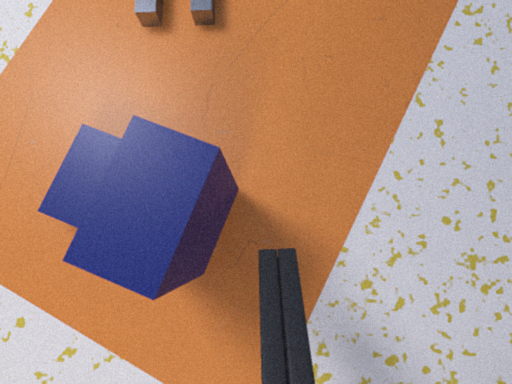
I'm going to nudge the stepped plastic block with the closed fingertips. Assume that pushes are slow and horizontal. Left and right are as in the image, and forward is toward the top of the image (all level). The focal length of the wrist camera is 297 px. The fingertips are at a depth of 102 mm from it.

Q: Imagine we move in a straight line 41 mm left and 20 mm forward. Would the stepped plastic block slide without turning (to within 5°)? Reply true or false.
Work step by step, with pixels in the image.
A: The push goes from [277, 266] to [161, 210].
In the image, it goes mostly left.
The center of mass is at [156, 205]. Projected to the push's height, it's at [131, 196].
The push's line passes through the center of mass.
Pushing left, through the center of mass, slides it with almost no turn.
Answer: true
